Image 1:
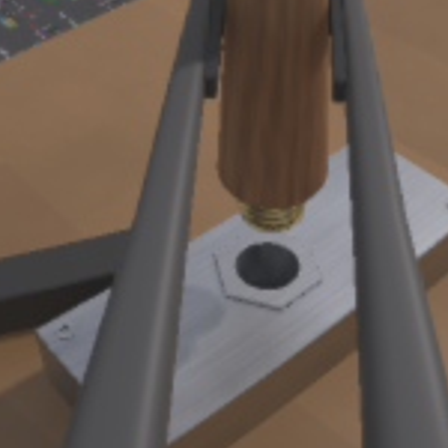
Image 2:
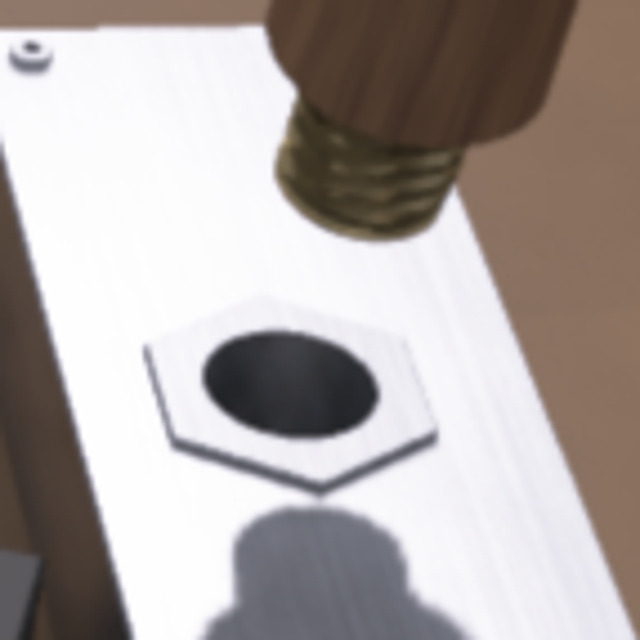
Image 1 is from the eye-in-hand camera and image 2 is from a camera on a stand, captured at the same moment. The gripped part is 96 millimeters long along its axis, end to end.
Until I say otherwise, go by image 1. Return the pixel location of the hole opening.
[267, 265]
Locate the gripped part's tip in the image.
[271, 208]
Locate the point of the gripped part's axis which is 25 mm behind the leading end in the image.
[273, 134]
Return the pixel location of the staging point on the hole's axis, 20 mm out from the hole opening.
[270, 209]
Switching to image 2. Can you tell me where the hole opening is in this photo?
[290, 384]
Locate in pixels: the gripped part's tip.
[357, 187]
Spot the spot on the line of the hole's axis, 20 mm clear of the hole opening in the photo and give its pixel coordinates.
[331, 203]
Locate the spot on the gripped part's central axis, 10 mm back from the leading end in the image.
[390, 96]
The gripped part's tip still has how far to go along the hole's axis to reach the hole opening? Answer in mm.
22 mm
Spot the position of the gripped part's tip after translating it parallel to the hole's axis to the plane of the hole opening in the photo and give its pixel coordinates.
[309, 392]
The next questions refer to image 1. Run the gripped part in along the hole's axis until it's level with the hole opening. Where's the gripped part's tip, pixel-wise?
[268, 271]
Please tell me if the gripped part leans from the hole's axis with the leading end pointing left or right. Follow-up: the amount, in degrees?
Right, 1.0°
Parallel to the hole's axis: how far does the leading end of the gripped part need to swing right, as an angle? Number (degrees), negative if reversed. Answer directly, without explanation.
-1.0
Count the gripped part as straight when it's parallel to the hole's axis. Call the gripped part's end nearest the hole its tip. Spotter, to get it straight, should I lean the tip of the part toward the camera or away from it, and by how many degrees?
Toward the camera, 6.9°
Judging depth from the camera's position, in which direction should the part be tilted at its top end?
Away from the camera's position
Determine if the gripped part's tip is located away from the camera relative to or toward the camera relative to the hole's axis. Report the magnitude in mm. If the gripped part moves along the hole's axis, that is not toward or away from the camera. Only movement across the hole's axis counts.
Toward, 2 mm
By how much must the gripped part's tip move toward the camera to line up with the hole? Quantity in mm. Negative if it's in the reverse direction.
-2
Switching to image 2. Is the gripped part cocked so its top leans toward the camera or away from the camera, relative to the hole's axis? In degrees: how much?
Toward, 3.9°
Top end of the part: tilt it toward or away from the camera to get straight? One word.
away
